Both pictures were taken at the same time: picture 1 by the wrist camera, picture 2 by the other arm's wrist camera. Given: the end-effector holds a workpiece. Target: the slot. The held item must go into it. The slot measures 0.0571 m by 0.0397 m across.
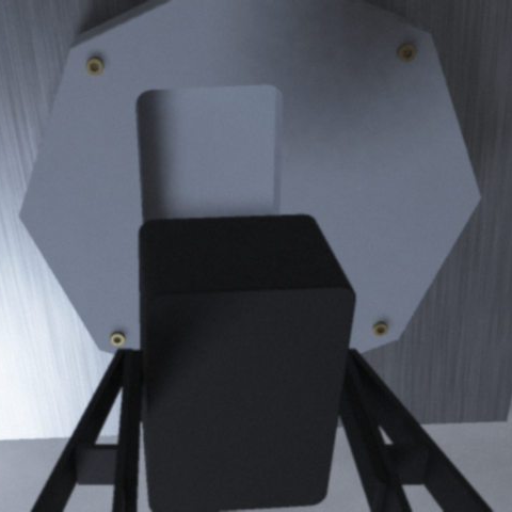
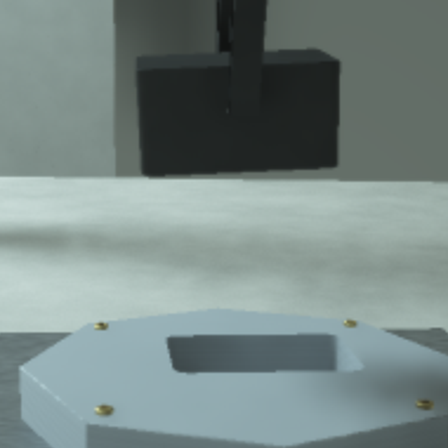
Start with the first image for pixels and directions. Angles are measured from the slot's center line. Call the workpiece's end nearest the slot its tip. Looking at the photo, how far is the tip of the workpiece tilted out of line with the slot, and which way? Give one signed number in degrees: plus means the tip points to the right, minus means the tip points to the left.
-4°

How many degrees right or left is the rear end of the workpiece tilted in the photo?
4° right.

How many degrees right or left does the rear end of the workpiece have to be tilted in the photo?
4° left.

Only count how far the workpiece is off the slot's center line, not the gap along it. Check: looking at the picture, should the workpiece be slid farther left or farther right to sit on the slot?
Farther right

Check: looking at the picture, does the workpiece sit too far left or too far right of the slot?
Too far left

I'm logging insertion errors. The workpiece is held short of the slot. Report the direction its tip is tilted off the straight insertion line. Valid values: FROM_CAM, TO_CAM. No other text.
TO_CAM

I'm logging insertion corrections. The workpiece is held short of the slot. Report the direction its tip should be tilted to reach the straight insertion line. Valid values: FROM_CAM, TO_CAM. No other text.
FROM_CAM

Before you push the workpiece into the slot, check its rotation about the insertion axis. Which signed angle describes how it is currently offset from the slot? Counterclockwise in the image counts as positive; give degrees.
-3°

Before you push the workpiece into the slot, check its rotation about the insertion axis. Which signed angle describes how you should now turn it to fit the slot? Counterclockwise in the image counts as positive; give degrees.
+3°

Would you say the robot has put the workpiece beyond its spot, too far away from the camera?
Yes
